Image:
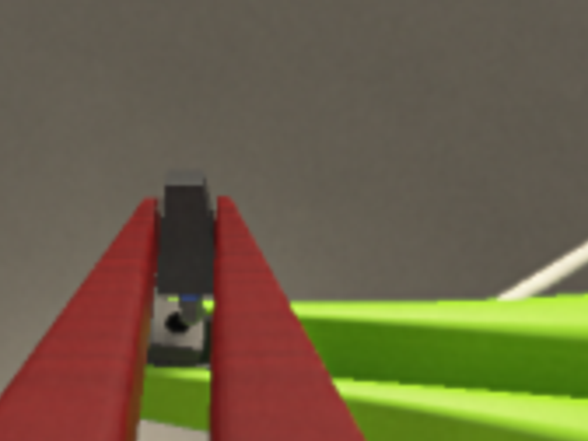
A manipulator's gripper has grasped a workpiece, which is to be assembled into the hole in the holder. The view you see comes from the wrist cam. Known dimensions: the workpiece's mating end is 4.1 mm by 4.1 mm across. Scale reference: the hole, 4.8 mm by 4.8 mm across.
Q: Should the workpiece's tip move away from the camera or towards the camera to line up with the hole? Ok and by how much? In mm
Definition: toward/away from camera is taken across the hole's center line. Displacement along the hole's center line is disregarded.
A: away, 2.8 mm
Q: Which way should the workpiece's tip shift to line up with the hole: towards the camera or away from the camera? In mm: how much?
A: away, 2.8 mm
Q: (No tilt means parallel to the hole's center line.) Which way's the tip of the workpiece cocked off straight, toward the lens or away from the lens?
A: Toward
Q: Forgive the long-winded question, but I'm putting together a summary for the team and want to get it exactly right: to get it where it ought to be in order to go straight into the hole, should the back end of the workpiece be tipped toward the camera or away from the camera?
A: Toward
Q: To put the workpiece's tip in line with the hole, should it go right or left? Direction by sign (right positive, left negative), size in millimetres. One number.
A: -2.2
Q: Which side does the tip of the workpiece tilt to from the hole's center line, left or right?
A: right
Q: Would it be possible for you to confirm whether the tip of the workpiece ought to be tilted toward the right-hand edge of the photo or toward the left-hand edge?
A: It ought to be tilted toward the left-hand edge.
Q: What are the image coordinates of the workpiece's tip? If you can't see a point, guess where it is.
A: [192, 317]
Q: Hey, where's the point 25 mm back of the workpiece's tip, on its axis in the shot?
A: [186, 202]
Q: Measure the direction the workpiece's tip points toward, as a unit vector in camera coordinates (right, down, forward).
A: [0.00, 0.84, 0.54]
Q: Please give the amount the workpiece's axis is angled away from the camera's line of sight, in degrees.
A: 48°
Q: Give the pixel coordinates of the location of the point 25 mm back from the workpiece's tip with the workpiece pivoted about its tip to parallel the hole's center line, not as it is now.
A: [214, 233]
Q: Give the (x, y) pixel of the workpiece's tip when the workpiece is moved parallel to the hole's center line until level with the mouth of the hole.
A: [186, 339]
